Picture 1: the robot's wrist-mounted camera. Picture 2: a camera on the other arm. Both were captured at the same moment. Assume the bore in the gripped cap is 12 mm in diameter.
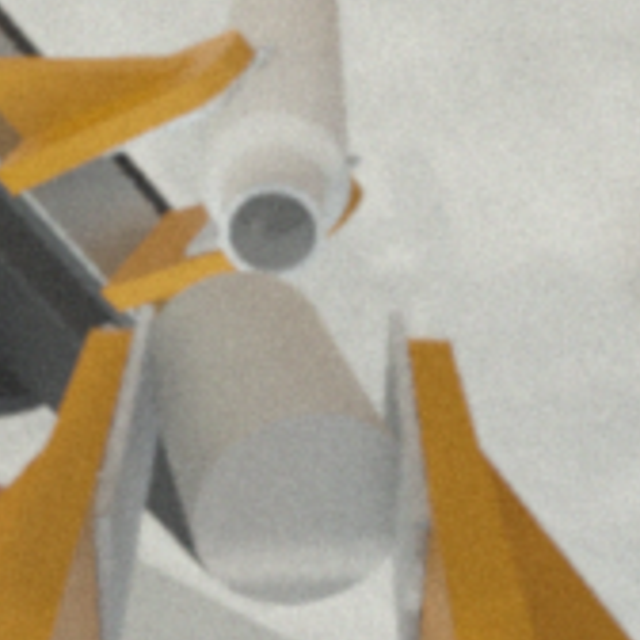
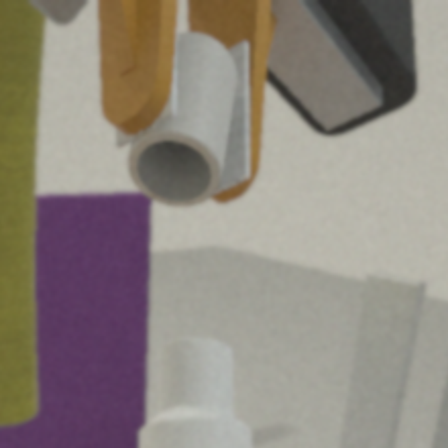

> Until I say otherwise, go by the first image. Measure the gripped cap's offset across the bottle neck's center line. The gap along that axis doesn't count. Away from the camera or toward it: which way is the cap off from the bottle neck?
toward

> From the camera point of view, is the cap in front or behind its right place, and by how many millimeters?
In front, 2.7 mm

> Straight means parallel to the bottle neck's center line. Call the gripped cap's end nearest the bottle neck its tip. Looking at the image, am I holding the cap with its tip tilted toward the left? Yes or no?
Yes

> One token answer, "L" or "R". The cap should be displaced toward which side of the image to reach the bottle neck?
R

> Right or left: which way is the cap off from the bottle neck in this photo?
It's off to the left.

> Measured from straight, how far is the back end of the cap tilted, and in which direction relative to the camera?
3°, toward the camera

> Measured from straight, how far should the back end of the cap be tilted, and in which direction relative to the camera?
3°, away from the camera

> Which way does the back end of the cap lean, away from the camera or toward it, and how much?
Toward the camera, 3 degrees.
